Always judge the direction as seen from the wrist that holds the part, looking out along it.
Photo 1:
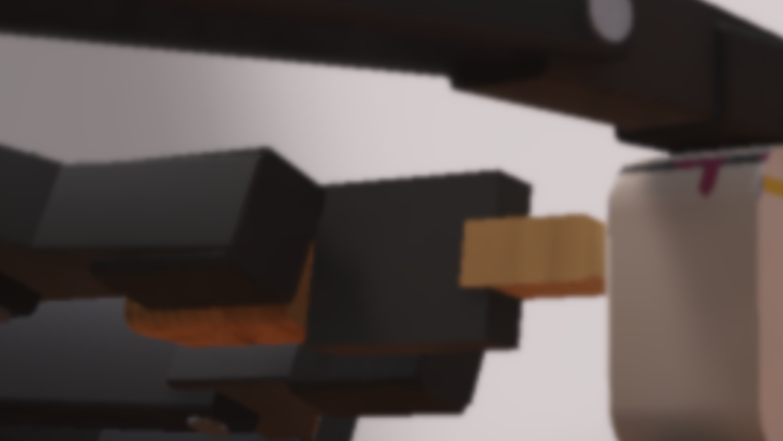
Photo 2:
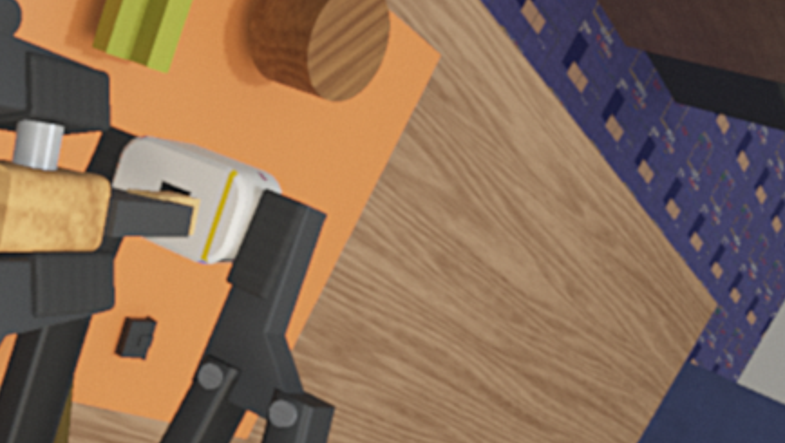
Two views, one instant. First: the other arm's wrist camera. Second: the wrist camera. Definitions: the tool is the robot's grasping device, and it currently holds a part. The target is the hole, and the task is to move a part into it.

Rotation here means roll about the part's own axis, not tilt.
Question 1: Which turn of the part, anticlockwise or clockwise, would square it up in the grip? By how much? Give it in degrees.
Anticlockwise, 14°
